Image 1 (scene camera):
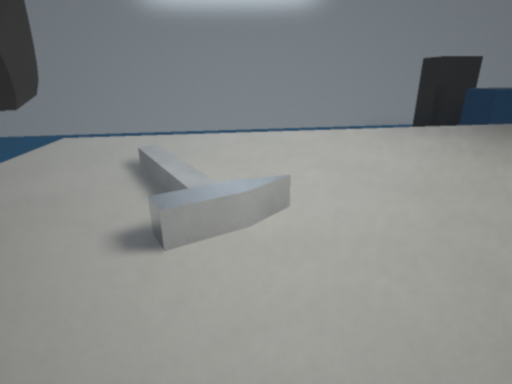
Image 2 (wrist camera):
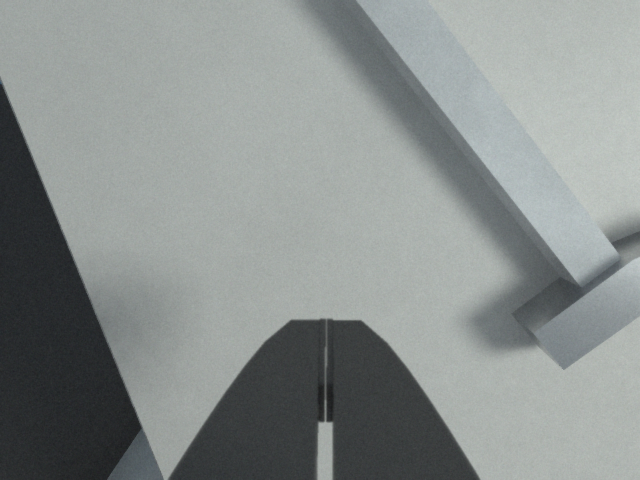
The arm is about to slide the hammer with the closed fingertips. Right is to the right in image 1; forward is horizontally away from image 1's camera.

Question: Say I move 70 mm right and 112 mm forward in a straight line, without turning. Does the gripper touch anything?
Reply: No
